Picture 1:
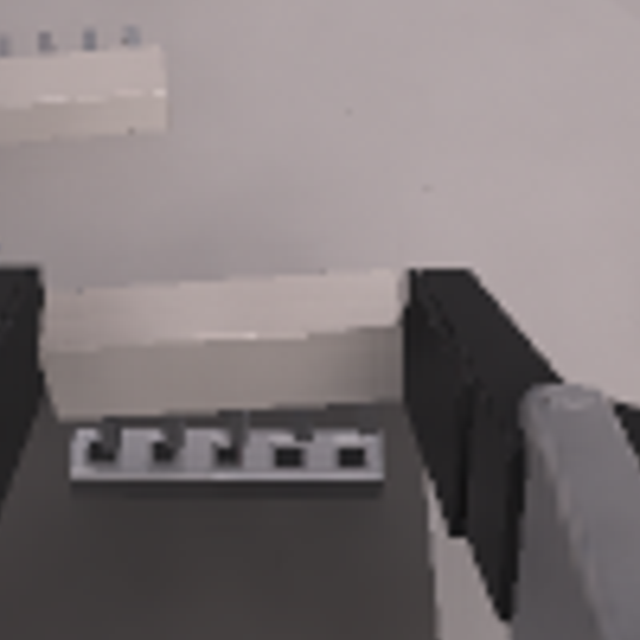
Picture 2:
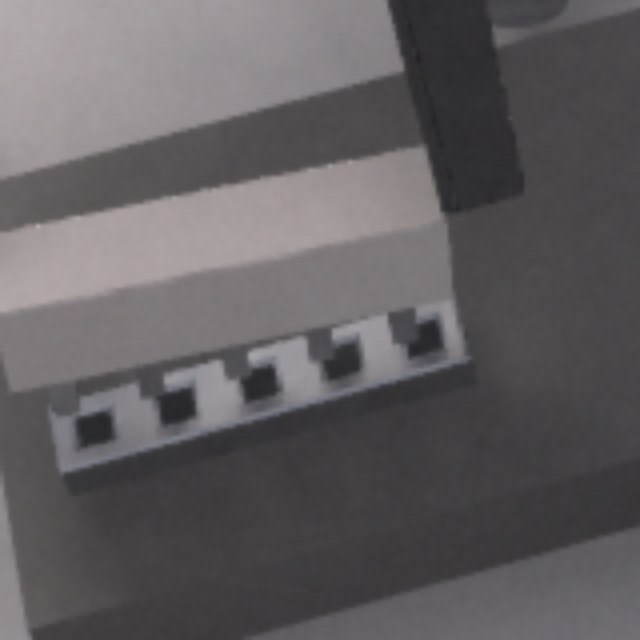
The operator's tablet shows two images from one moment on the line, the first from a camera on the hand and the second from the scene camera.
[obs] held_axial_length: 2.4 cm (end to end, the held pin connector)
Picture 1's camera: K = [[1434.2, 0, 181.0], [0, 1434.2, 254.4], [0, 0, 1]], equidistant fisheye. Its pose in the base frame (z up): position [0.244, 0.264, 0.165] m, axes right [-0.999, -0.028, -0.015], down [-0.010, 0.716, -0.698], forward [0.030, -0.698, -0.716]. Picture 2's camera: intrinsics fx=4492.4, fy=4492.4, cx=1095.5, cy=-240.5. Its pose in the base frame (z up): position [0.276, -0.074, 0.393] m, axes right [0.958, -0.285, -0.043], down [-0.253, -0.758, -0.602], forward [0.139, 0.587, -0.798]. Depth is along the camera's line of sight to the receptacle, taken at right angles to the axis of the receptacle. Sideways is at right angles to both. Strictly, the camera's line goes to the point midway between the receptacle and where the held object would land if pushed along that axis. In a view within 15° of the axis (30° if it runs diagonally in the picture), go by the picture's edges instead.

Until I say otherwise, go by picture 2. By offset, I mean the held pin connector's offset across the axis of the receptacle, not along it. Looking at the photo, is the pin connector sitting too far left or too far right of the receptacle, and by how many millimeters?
Too far left, 1.5 mm
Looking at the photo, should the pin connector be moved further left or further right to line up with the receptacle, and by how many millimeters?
Further right, 1.5 mm
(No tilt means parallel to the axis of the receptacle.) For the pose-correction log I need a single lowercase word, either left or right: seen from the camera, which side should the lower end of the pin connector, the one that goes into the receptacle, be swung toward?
right
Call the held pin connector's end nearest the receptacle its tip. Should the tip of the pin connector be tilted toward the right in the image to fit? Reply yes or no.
yes
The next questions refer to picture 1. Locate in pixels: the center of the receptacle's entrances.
(226, 452)
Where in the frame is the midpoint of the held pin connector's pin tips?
(238, 436)
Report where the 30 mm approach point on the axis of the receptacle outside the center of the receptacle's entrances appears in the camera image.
(229, 291)
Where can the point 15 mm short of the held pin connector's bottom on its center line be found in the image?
(226, 360)
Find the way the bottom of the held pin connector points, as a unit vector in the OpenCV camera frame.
[0.13, 0.69, 0.71]
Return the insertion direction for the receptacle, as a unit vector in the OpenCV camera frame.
[0.01, 0.70, 0.72]
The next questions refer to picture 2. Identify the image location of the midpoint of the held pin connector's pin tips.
(236, 368)
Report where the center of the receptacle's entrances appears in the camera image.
(258, 380)
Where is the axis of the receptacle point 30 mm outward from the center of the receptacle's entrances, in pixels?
(194, 217)
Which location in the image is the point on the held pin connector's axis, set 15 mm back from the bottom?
(222, 283)
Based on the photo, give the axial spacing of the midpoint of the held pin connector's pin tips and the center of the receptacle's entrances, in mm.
3.2
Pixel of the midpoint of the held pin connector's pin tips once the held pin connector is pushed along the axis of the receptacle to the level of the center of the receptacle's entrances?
(243, 385)
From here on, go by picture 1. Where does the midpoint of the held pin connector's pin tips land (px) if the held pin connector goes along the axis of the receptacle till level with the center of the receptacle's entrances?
(238, 452)
